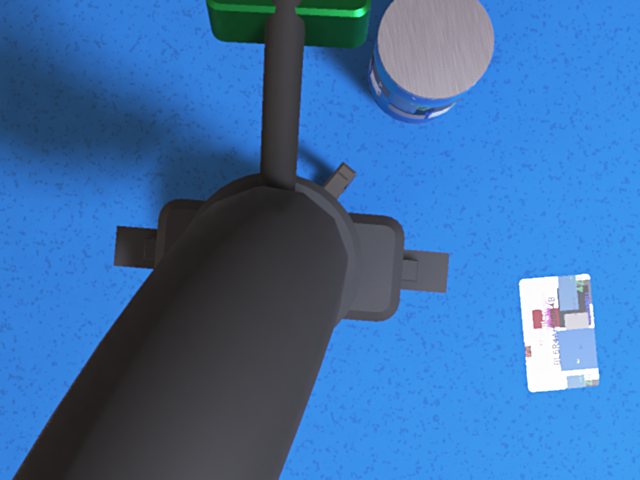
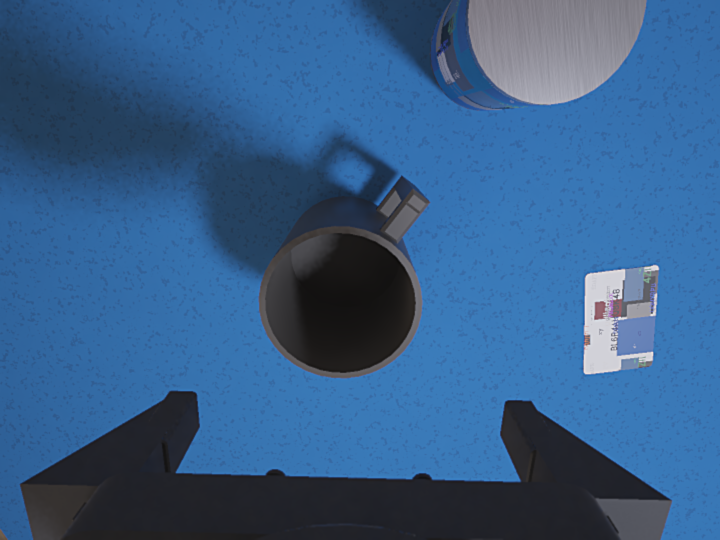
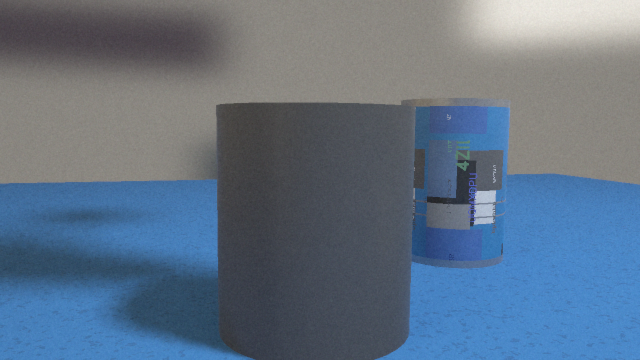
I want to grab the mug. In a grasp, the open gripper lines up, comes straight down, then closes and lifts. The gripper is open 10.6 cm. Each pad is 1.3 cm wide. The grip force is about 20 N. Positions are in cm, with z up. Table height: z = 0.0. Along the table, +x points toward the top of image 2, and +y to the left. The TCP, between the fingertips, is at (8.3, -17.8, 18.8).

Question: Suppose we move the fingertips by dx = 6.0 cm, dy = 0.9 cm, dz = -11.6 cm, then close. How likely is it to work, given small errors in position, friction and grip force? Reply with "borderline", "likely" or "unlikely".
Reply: likely

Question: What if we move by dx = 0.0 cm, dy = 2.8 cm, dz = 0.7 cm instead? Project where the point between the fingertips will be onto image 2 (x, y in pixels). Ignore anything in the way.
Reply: (268, 428)

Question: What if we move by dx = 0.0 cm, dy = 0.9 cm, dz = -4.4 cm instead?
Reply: (331, 353)
